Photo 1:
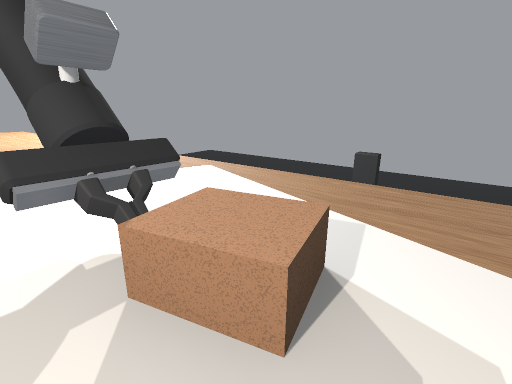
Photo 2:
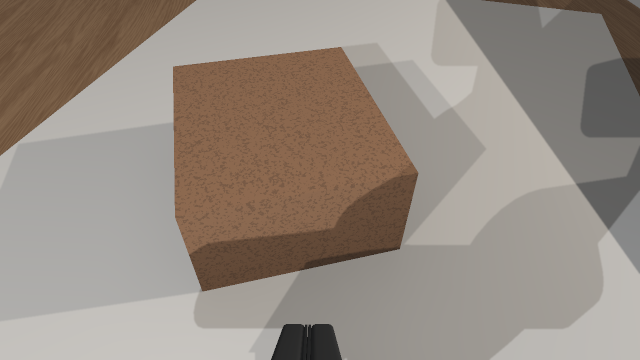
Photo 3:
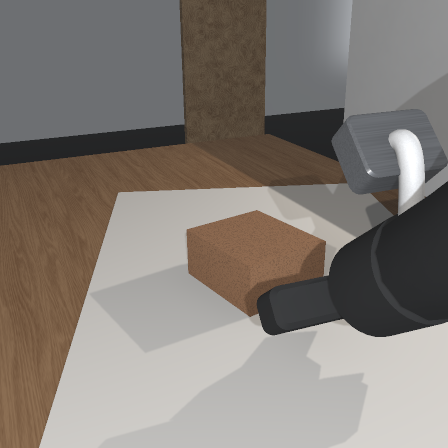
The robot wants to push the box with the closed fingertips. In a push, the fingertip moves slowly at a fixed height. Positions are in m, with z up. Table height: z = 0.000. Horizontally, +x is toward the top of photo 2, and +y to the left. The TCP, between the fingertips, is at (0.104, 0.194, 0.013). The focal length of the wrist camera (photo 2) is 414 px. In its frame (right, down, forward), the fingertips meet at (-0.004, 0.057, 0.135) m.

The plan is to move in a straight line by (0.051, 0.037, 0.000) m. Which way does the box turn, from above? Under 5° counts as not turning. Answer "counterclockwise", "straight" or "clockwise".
clockwise

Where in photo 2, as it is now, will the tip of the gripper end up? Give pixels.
(220, 230)

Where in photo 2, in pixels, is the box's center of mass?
(280, 153)
